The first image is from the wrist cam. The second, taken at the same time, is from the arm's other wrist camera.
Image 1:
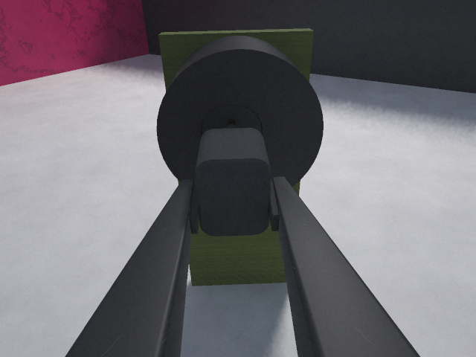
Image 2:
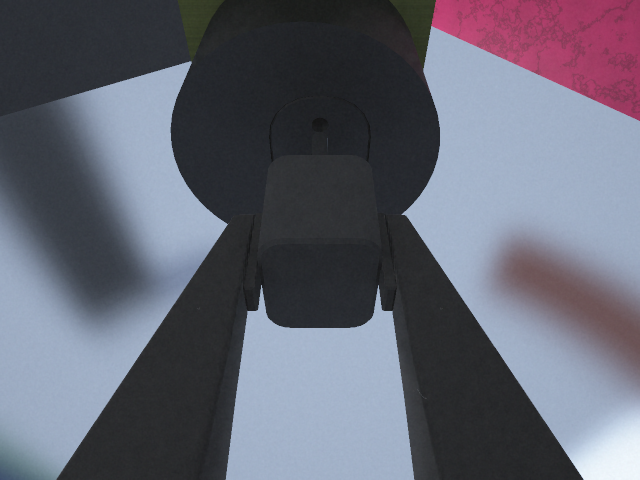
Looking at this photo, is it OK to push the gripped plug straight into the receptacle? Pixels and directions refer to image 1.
Yes. It's lined up and straight, so push it straight in.
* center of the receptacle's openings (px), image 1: (232, 141)
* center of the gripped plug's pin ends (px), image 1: (232, 146)
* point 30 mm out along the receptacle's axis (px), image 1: (233, 171)
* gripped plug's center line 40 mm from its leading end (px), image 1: (233, 192)
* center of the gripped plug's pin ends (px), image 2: (319, 164)
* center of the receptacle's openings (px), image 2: (319, 152)
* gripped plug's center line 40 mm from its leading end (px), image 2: (320, 271)
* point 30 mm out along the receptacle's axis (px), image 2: (319, 222)
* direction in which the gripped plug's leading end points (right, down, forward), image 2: [0.00, -0.74, 0.68]
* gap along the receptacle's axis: 6 mm
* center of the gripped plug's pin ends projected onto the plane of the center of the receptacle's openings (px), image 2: (319, 152)
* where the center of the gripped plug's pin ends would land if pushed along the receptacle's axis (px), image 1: (232, 141)
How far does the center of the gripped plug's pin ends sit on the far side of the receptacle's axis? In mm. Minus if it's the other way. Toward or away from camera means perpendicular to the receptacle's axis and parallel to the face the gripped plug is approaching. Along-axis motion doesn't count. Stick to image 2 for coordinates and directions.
0
